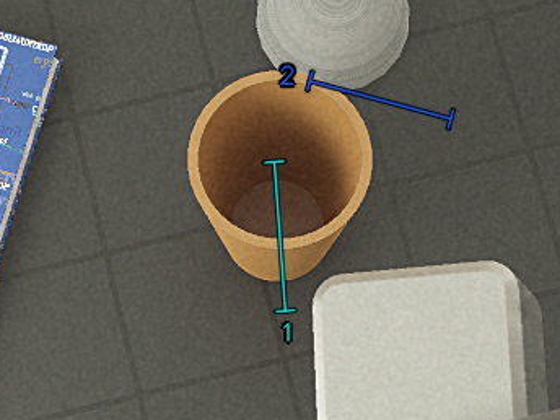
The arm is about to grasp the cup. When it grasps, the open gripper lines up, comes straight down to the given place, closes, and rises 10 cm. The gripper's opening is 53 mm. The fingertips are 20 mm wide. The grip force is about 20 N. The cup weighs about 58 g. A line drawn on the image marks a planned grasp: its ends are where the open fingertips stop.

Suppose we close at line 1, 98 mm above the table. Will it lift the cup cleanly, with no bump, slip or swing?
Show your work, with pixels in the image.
Open fingertips: (274, 161) and (285, 310)
Way in: clear.
The fingers overlap it by 8 mm from their tips.
Width at the pads: 6 mm
Once gripped, the pads press on it about 10° from head-on.
Weight: about 58 g
Center of mass: (278, 196), 29 mm horizontally from the middle of where it's gripped
The pads can hold that.
Answer: Yes
